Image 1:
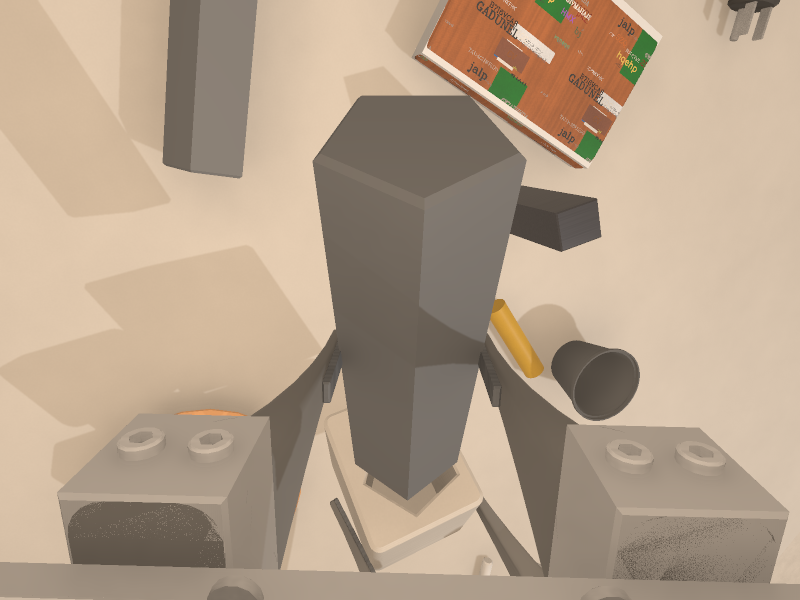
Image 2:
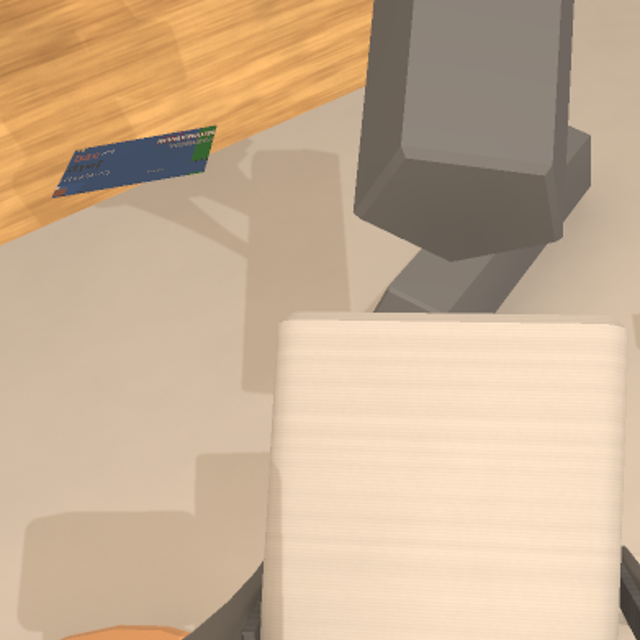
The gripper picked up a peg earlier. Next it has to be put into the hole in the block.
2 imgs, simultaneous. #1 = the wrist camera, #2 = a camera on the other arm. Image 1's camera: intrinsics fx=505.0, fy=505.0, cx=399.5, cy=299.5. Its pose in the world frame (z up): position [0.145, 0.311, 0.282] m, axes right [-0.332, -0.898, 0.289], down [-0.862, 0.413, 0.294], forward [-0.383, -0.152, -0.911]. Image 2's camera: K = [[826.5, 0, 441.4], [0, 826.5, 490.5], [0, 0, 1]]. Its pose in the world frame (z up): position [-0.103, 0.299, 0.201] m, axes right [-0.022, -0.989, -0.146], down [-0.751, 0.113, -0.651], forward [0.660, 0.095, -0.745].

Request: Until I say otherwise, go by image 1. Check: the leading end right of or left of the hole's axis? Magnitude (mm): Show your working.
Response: Leading end at (405, 448), hole at (409, 463)
Gap along the axis ≈ 23.5 mm
Pushed straight in, it lands at (402, 466)
Its miss has a component of 6.8 px left
Scale that way ≈ 2.43 px/mm
Offset = 6.8 / 2.43 = 2.8 mm
Final answer: left, 2.8 mm
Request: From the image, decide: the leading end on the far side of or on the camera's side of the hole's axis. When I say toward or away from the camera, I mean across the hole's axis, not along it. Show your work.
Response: Image 1: leading end at (405, 448), hole at (409, 463)
Image 2: leading end at (463, 214), hole at (478, 353)
Let g be the gap along the axis, d the offset away from image 1's camera, and s the offset to the right in image 1
s ≈ -2.8 mm
In image 1 it looks 4.7 mm out along the axis: 0.29 g + 0.96 d + 0.02 s = 4.7
In image 2 it looks 22.9 mm out along the axis: 0.98 g - 0.16 d + 0.15 s = 22.9
Solving: g = 23.4 mm, d = -2.1 mm
Final answer: camera's side
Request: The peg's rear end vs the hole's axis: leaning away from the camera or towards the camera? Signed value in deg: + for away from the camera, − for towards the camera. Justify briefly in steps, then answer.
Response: If it were straight, the peg would be seen about 18° from end-on
It's seen about 25° from end-on
Its rear end leans 25 - 18 = 7° away from the camera, so its leading end points towards the camera
Final answer: 7
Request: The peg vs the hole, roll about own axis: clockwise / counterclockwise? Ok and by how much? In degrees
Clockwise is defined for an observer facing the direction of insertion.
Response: clockwise, 5 deg
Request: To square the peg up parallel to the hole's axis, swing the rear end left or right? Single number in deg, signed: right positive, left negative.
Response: 4
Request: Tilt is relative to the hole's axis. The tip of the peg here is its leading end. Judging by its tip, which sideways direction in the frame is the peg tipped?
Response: Right
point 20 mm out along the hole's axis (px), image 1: (413, 447)
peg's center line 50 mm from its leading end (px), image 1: (408, 376)
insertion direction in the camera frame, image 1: [-0.05, 0.56, 0.83]
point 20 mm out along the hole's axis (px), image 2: (483, 235)
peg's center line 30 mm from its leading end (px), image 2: (474, 56)
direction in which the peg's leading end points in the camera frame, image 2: [-0.07, 0.98, -0.18]
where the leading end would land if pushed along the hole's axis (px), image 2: (456, 352)
